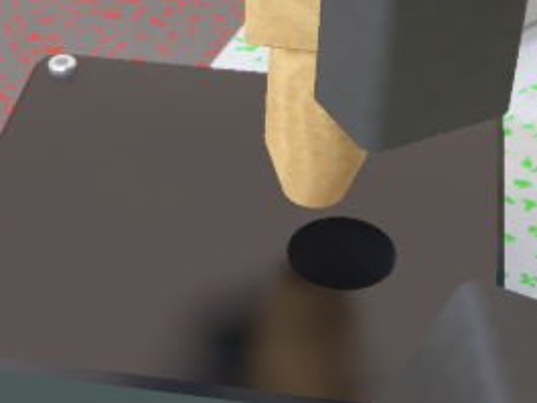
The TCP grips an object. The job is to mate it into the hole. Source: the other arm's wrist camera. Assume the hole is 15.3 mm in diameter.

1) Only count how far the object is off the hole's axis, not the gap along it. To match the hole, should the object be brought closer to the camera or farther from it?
Closer
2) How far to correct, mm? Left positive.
-4.3 mm
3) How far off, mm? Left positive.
4.3 mm
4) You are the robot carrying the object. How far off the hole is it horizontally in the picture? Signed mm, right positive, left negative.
-4.3 mm
